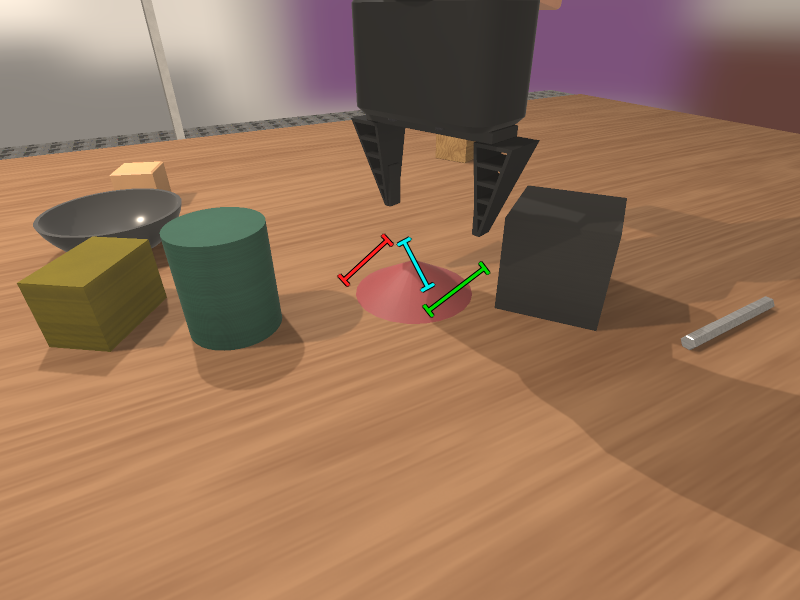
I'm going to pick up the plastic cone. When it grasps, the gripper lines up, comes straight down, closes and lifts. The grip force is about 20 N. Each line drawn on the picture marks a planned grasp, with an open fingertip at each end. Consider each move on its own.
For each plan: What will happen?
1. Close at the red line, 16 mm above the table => The fingers miss it, and close on air.
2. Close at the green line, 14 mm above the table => A finger hits the plastic cube on the way in.
